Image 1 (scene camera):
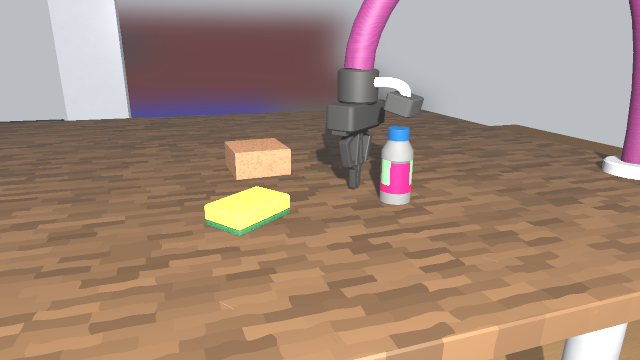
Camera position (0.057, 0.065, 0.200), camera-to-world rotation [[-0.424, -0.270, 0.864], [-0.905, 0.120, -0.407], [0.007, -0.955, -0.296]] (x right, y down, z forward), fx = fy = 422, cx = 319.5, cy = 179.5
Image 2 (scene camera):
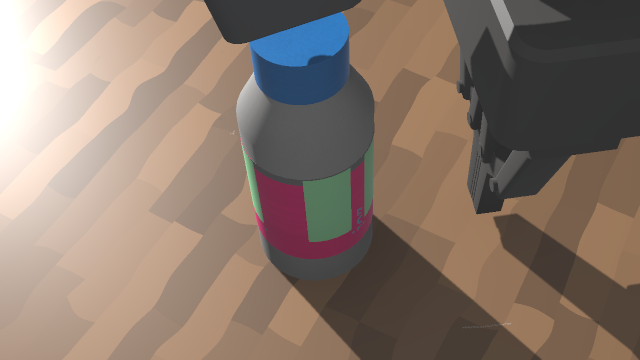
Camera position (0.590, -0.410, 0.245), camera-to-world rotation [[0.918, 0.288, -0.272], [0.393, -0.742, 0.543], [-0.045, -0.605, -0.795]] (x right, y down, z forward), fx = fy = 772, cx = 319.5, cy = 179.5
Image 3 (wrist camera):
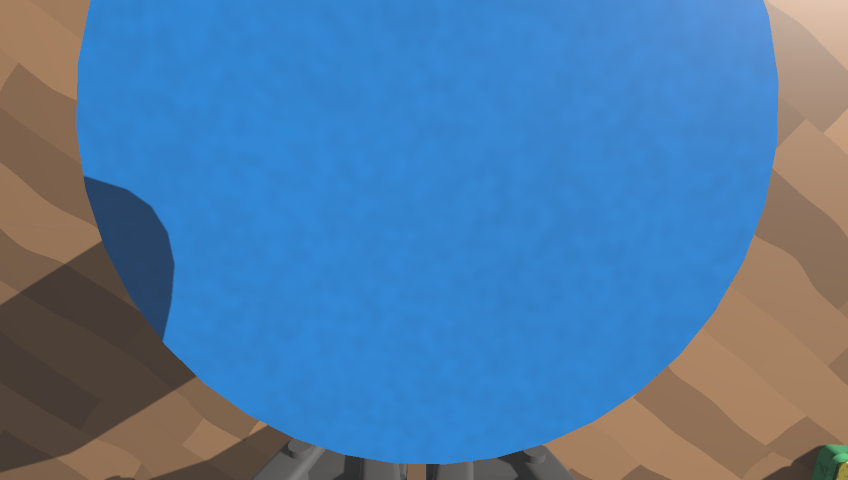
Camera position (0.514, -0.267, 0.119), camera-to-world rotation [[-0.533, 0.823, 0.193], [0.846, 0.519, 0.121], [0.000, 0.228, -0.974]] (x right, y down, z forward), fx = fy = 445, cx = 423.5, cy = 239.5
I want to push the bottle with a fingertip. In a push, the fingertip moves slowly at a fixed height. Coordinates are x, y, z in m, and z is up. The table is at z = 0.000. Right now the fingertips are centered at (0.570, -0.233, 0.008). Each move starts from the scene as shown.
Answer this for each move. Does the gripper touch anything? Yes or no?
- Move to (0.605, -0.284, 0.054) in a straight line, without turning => No
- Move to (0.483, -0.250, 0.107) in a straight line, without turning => Yes
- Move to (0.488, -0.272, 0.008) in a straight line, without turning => Yes
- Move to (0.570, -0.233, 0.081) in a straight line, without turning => No
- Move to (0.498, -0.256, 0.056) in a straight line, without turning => Yes
